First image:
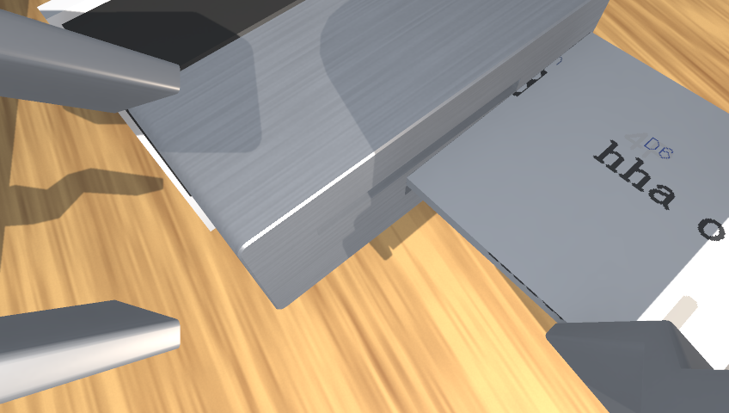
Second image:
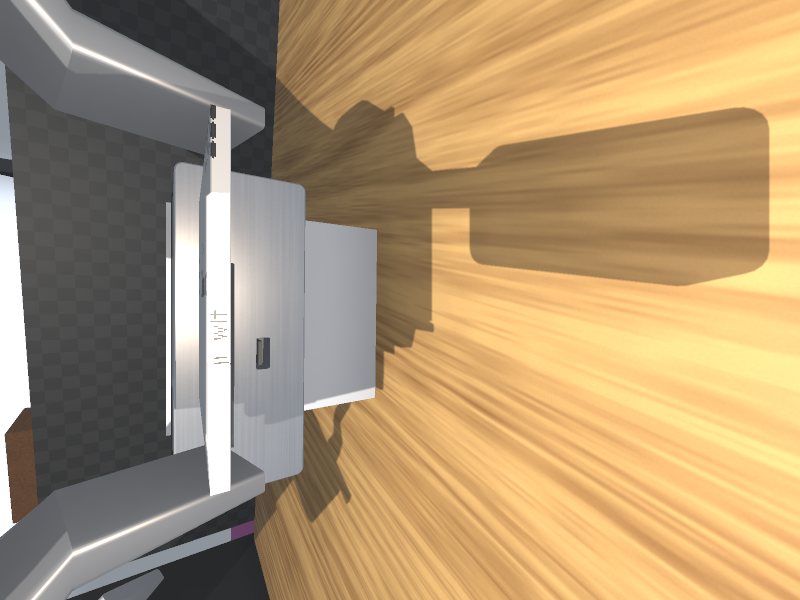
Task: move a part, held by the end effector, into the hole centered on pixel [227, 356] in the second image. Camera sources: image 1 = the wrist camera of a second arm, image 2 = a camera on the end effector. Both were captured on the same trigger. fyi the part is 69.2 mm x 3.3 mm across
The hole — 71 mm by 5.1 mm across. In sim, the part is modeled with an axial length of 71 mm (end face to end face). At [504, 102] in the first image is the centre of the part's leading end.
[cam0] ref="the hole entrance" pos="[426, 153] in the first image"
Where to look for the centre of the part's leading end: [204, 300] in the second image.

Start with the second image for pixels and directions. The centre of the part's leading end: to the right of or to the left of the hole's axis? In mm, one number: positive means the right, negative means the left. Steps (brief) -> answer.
Leading end at [204, 300], hole at [227, 356]
Gap along the axis ≈ 5.1 mm
Pushed straight in, it lands at [203, 299]
Its miss has a component of 22.8 px to the left
Scale that way ≈ 3.03 px/mm
Offset = 22.8 / 3.03 = 7.5 mm
Final answer: -7.5
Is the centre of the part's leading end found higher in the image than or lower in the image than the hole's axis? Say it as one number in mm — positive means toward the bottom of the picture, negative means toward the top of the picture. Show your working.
Leading end at [204, 300], hole at [227, 356]
Gap along the axis ≈ 5.1 mm
Pushed straight in, it lands at [203, 299]
Its miss has a component of 58.0 px toward the top of the picture
Scale that way ≈ 2.67 px/mm
Offset = 58.0 / 2.67 = 21.7 mm
Final answer: -21.7
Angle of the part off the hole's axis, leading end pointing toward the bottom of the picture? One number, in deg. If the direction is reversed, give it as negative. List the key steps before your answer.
Leading end at [204, 300]
50 mm back along its center line: [213, 300]
If it were straight, that would be at [223, 305]
The difference has a component of 5.4 px toward the top of the picture
At about 4.32 px/mm, that's 5.4 / 4.32 = 1.2 mm
Its tail end leans asin(1.2 / 50) = 1° that way, so its leading end points toward the bottom of the picture
Final answer: 1
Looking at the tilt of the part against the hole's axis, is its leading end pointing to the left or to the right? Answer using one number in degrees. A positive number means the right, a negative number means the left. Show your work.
Leading end at [204, 300]
50 mm back along its center line: [213, 300]
If it were straight, that would be at [223, 305]
The difference has a component of 9.3 px to the left
At about 4.86 px/mm, that's 9.3 / 4.86 = 1.9 mm
Its tail end leans asin(1.9 / 50) = 2° that way, so its leading end points to the right
Final answer: 2
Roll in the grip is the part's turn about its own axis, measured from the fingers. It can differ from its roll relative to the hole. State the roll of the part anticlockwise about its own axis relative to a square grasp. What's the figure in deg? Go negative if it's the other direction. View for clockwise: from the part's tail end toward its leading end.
0
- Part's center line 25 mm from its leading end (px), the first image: [587, 162]
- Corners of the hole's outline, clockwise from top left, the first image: [316, 229], [520, 78], [515, 90], [319, 237]
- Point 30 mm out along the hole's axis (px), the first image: [512, 233]
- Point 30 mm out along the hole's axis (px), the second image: [240, 372]
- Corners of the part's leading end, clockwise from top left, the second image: [199, 201], [209, 202], [209, 397], [199, 398]
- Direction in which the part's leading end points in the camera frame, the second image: [-0.53, 0.00, 0.85]
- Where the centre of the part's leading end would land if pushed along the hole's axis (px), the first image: [489, 90]
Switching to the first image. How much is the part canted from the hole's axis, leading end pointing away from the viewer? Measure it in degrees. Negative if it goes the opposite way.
1
